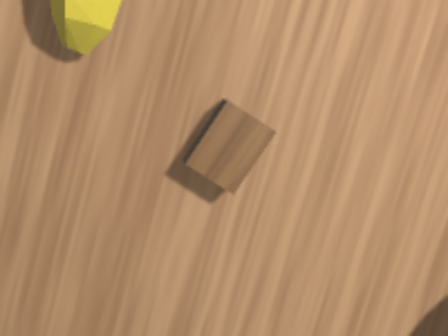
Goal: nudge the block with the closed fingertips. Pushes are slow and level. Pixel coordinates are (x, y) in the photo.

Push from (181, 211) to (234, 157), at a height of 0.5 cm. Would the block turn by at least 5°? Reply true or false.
true
